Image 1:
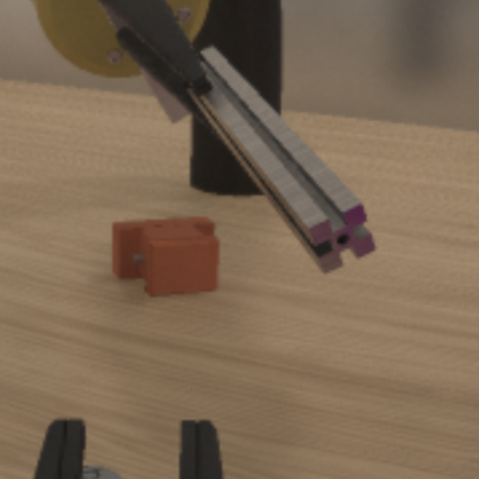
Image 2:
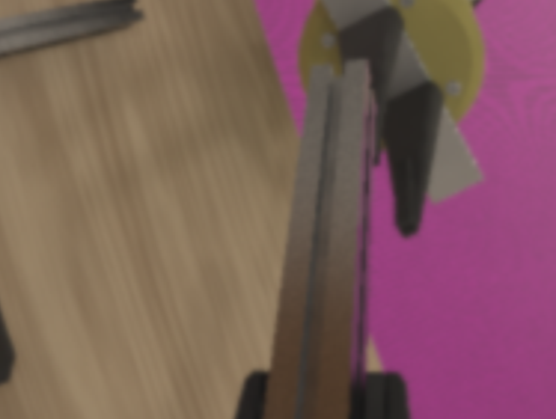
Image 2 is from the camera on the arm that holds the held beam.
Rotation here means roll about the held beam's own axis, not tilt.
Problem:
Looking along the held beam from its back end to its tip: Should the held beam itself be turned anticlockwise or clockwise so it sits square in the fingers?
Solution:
Clockwise
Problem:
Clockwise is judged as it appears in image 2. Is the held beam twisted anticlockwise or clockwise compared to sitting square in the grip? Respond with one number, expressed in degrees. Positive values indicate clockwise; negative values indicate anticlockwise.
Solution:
-9
